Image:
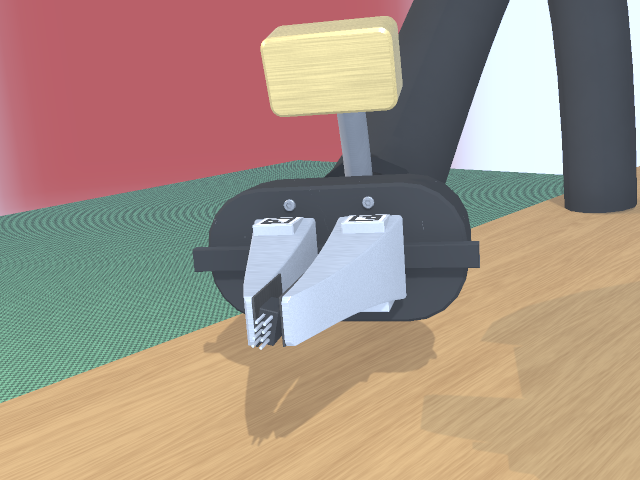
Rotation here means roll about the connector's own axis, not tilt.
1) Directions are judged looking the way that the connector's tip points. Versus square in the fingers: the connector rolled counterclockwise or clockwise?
counterclockwise
